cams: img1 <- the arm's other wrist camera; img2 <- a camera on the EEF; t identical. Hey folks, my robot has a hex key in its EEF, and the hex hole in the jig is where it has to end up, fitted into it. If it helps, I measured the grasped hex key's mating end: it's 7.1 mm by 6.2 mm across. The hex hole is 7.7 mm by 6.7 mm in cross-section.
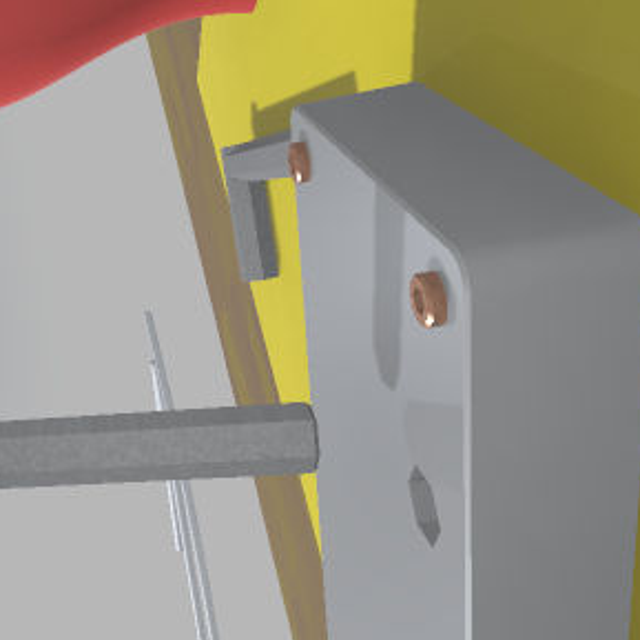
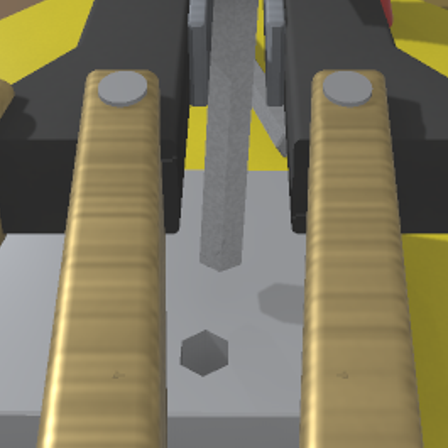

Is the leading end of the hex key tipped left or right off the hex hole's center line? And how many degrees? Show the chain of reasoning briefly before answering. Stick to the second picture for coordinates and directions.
Leading end at [220, 257]
30 mm back along its center line: [231, 75]
If it were straight, that would be at [218, 85]
The difference has a component of 13.2 px right
At about 7.16 px/mm, that's 13.2 / 7.16 = 1.8 mm
Its back end leans asin(1.8 / 30) = 3° that way, so its leading end points left
=> Left, 3°

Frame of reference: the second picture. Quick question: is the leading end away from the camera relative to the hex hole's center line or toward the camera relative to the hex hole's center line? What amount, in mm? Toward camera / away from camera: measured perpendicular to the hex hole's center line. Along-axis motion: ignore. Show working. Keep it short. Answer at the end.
The second picture: leading end at [220, 257], hex hole at [204, 352]
The first picture: leading end at [313, 437], hex hole at [423, 505]
Let g be the gap along the axis, d the offset away from the second picture's camera, and s the offset to the right in the second picture
s ≈ 2.5 mm
In the second picture it looks 12.3 mm out along the axis: 0.66 g + 0.75 d - 0.01 s = 12.3
In the first picture it looks 8.2 mm out along the axis: 0.96 g + 0.22 d - 0.15 s = 8.2
Solving: g = 6.5 mm, d = 10.7 mm
=> Away, 10.7 mm

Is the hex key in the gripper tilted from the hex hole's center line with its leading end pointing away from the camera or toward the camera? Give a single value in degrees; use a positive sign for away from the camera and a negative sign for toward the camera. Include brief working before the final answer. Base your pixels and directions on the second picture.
If it were straight, the hex key would be seen about 46° from end-on
It's seen about 51° from end-on
Its back end leans 51 - 46 = 5° away from the camera, so its leading end points toward the camera
=> -5
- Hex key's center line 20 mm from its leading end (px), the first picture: [109, 448]
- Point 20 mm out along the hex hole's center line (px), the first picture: [198, 536]
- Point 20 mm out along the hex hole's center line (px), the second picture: [202, 238]
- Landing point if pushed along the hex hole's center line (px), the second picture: [220, 291]
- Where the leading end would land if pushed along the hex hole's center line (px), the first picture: [382, 426]

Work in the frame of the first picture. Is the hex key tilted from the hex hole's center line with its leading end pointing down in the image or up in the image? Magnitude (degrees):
Down, 6°

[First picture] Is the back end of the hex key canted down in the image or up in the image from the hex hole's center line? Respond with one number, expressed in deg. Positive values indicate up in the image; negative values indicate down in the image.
+6
